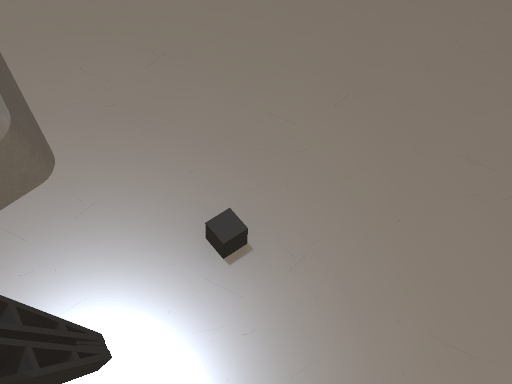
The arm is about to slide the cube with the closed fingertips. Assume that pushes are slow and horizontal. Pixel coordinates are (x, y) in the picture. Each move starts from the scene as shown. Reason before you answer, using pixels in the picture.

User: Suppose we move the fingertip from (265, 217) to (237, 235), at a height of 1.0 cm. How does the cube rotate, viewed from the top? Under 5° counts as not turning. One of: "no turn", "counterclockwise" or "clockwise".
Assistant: Center of mass: (226, 233)
Looking along the push, its line passes 0.5 cm left of the center of mass.
Pushing on the left turns it clockwise.
Answer: clockwise

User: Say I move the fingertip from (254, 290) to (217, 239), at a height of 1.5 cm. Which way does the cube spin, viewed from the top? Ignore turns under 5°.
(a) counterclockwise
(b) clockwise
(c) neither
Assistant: Center of mass: (226, 233)
Looking along the push, its line passes 0.9 cm left of the center of mass.
Pushing on the left turns it clockwise.
Answer: b
